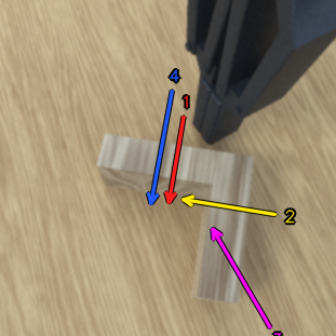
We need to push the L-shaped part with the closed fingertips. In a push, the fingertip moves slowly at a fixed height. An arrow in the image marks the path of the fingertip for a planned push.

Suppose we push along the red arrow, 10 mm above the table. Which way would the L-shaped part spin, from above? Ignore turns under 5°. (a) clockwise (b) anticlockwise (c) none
b
